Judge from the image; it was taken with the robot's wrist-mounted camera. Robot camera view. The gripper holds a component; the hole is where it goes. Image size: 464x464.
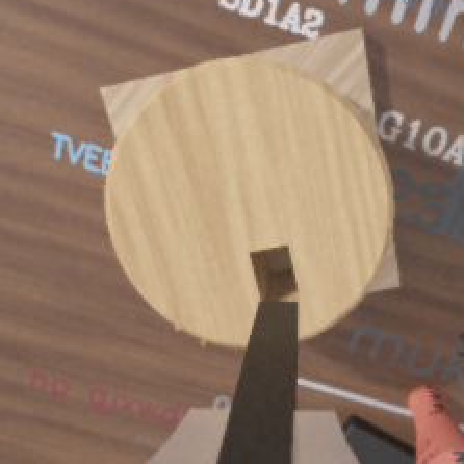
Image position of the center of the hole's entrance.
(275, 276)

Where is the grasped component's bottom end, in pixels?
(279, 330)

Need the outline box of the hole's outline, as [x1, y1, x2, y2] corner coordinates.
[248, 244, 300, 308]

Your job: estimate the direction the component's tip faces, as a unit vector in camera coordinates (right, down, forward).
[0.00, -0.36, 0.93]

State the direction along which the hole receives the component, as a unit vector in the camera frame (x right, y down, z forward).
[0.00, -0.41, 0.91]

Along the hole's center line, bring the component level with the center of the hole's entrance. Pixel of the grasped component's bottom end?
(284, 286)

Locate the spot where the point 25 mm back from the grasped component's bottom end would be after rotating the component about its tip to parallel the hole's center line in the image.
(273, 374)

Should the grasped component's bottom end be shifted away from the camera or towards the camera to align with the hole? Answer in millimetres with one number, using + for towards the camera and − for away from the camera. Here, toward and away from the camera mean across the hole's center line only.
3

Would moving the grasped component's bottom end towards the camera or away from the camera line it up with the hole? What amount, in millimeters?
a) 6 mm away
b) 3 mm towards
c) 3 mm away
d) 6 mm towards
b

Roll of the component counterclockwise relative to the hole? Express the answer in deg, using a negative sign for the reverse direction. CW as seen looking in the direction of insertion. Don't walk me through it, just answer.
-13

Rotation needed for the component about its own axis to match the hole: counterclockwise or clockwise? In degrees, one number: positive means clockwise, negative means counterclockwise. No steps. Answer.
-13

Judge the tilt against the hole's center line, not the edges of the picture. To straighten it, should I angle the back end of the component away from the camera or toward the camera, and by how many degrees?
Away from the camera, 3 degrees

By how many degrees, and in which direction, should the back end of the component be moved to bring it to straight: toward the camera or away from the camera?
3°, away from the camera

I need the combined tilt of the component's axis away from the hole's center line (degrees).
3
